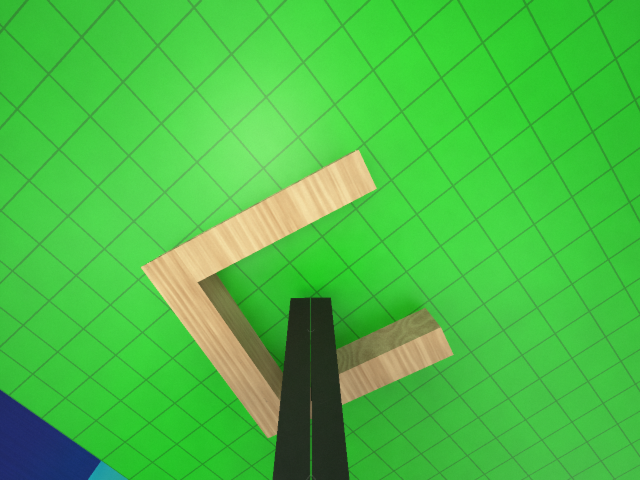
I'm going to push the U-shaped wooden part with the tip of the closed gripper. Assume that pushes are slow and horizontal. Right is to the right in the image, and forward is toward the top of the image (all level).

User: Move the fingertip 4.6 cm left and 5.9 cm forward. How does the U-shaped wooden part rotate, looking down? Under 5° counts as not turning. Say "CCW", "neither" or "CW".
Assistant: CCW

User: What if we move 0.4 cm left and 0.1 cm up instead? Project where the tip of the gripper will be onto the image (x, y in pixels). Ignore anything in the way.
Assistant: (301, 308)

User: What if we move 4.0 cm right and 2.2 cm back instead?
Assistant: (397, 350)

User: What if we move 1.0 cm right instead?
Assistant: (333, 307)
